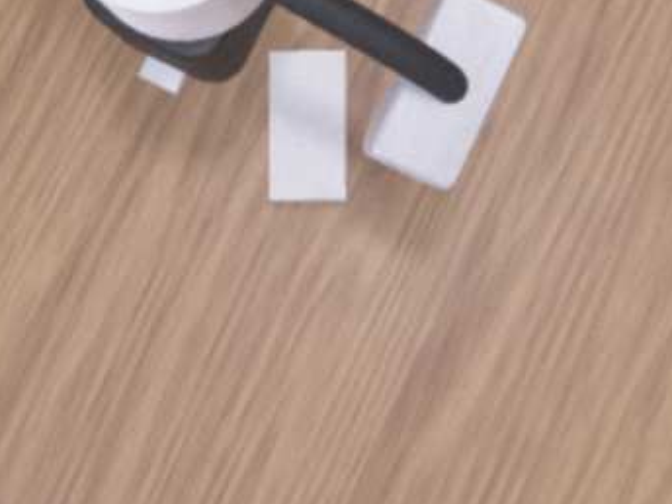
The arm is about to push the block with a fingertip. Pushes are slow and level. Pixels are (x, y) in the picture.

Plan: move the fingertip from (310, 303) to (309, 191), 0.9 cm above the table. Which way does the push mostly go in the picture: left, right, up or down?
up

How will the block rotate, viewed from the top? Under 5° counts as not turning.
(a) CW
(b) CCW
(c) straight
c
